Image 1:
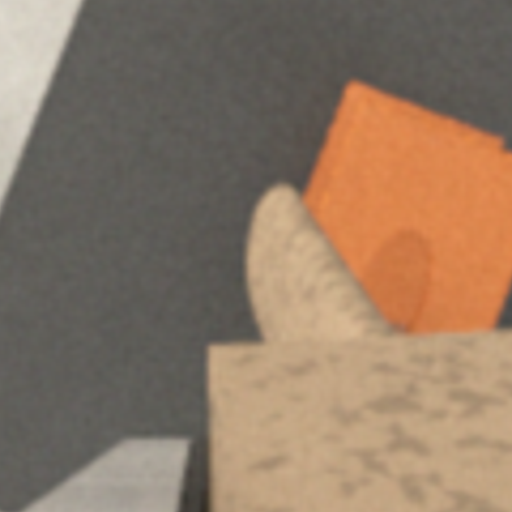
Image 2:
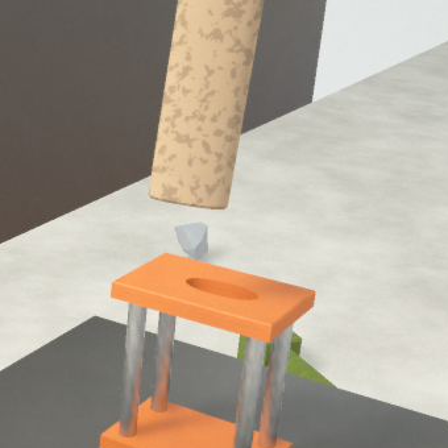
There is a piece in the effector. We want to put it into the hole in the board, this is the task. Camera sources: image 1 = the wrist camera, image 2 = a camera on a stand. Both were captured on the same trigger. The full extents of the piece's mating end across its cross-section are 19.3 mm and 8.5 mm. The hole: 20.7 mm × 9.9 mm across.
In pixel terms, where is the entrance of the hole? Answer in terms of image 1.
[391, 296]
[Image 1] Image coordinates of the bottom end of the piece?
[281, 262]
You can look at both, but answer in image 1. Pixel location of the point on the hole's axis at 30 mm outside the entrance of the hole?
[408, 350]
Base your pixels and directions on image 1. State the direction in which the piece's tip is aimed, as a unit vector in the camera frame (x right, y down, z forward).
[-0.17, -0.04, 0.99]
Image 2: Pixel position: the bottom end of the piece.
[187, 203]
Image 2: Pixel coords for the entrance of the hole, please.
[221, 288]
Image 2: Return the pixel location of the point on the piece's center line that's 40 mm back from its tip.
[215, 33]
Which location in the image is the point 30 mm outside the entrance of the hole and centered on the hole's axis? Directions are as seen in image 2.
[234, 178]
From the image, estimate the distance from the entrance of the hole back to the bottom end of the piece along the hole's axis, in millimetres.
26.8 mm
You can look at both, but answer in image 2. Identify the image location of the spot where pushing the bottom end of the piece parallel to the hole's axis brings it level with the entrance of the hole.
[177, 305]
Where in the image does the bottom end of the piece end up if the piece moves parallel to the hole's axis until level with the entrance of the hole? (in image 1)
[284, 226]
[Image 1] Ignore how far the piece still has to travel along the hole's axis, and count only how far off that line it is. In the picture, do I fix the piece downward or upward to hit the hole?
Fix it downward in the picture.
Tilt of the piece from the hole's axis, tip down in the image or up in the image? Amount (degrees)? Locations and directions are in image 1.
Up, 3 deg
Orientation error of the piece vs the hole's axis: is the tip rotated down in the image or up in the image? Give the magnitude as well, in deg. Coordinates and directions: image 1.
Up, 3 deg
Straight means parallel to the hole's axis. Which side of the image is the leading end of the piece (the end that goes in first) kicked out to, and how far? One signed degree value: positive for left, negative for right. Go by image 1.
8°
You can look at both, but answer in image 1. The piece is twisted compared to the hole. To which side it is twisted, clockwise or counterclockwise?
Counterclockwise
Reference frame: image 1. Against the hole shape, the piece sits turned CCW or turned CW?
CCW
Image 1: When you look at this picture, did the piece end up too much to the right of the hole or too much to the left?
left
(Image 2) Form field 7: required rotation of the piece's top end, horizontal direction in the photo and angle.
Left, 4°
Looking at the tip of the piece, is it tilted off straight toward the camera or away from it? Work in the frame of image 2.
Toward
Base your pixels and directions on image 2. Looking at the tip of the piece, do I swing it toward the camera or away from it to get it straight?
Away
